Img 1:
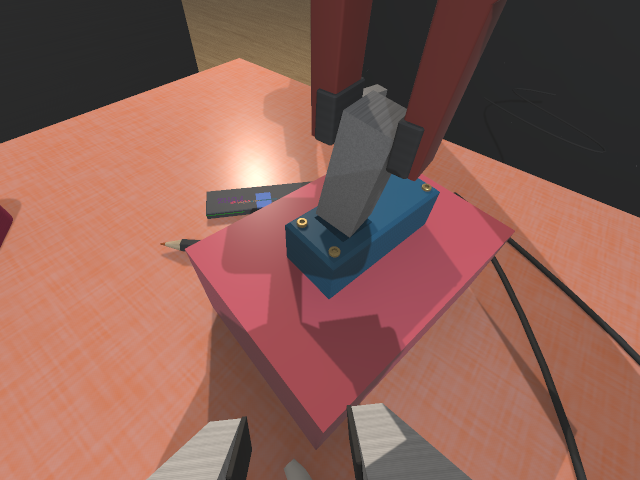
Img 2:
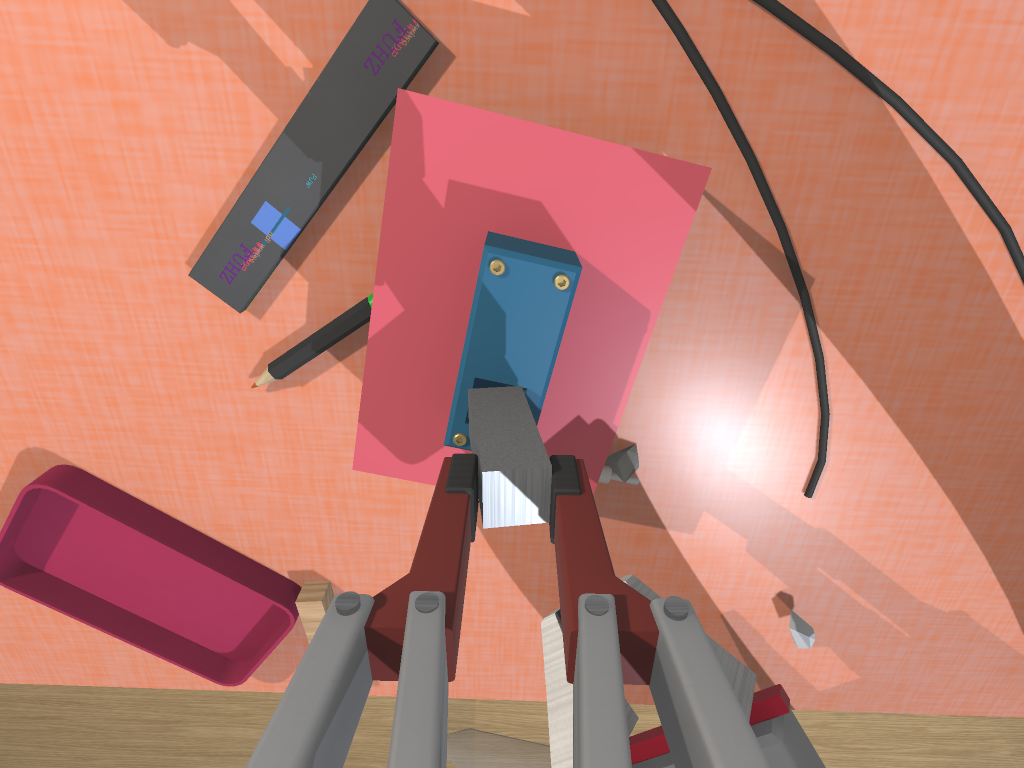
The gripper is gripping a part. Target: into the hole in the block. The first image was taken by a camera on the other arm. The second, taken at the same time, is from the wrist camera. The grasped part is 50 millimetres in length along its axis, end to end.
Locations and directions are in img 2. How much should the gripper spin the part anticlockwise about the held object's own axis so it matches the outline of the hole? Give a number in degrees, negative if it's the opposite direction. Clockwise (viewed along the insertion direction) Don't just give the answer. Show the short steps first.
Across its leading end, its midline runs from x=468, y=412 to x=520, y=409
Matched to the hole, that would run from x=469, y=407 to x=520, y=414
So it's rolled about 12° anticlockwise
Final answer: -12

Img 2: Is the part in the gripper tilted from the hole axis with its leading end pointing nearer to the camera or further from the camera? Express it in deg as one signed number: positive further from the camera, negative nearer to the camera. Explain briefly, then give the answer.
Leading end at x=494, y=411
30 mm back along its center line: x=506, y=457
If it were straight, that would be at x=491, y=458
The difference has a component of 1.5 px nearer to the camera
At about 2.8 px/mm, that's 1.5 / 2.8 = 0.5 mm
Its back end leans asin(0.5 / 30) = 1° that way, so its leading end points further from the camera
Final answer: 1

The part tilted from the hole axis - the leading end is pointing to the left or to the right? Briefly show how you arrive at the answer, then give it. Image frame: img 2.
Leading end at x=494, y=411
30 mm back along its center line: x=506, y=457
If it were straight, that would be at x=491, y=458
The difference has a component of 15.6 px to the right
At about 3.33 px/mm, that's 15.6 / 3.33 = 4.7 mm
Its back end leans asin(4.7 / 30) = 9° that way, so its leading end points to the left
Final answer: left
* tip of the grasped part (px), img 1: x=344, y=213
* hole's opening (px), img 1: x=343, y=219
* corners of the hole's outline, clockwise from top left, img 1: x=314, y=217, x=343, y=199, x=372, y=222, x=343, y=242
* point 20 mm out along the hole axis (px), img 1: x=348, y=185
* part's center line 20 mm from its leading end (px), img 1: x=356, y=181
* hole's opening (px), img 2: x=495, y=406
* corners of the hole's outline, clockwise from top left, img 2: x=474, y=377, x=527, y=388, x=515, y=433, x=464, y=423
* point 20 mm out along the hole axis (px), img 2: x=493, y=435
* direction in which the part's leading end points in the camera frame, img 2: [-0.15, -0.42, 0.89]
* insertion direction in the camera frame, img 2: [0.01, -0.43, 0.90]
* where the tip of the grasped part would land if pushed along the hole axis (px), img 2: x=495, y=405
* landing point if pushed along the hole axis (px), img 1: x=343, y=219

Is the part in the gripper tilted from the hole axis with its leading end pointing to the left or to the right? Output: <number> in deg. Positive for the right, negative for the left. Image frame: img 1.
-8

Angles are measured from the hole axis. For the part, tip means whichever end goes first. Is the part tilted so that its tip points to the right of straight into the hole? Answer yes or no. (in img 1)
no

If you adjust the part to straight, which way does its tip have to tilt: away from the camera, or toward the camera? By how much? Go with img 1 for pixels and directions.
Toward the camera, 4 degrees

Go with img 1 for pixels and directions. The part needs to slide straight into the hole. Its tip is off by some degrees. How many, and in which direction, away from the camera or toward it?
4 degrees, away from the camera.

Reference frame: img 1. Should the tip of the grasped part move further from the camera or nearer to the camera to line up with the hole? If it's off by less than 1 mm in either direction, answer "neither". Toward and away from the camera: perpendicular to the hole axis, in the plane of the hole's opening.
neither
